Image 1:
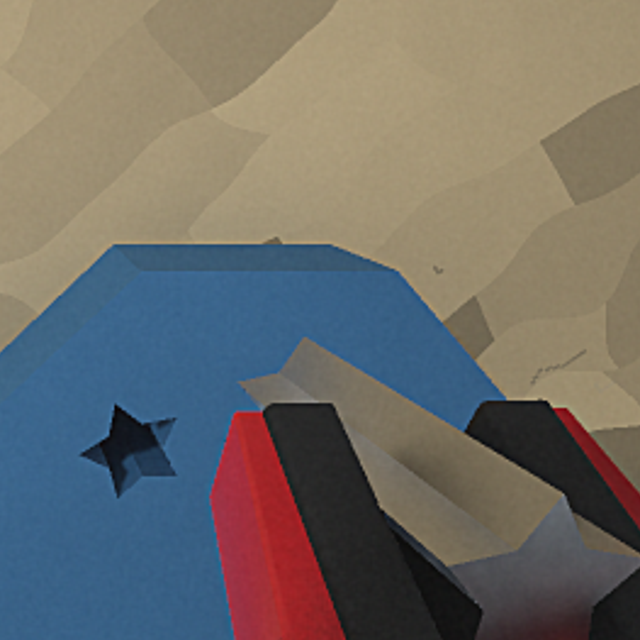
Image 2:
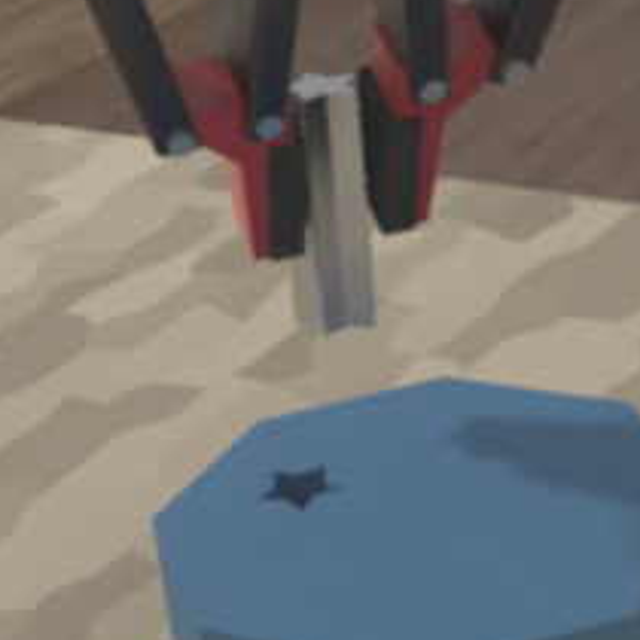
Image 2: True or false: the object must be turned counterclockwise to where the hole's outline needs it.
True
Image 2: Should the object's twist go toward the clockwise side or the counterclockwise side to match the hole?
counterclockwise
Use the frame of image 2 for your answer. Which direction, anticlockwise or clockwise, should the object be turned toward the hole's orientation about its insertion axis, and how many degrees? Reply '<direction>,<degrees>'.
anticlockwise,22
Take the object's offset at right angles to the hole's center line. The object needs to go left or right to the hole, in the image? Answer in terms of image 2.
Left
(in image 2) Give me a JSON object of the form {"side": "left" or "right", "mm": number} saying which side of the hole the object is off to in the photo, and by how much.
{"side": "right", "mm": 11}
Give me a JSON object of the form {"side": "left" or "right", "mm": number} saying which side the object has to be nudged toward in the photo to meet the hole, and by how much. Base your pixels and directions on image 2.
{"side": "left", "mm": 11}
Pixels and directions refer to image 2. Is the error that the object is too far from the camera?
Yes
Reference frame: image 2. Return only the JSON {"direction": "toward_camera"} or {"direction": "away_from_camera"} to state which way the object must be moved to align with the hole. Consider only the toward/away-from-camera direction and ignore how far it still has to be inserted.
{"direction": "toward_camera"}
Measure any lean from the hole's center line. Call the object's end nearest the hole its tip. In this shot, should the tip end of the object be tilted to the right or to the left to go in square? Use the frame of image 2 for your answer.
It should be tilted to the right.
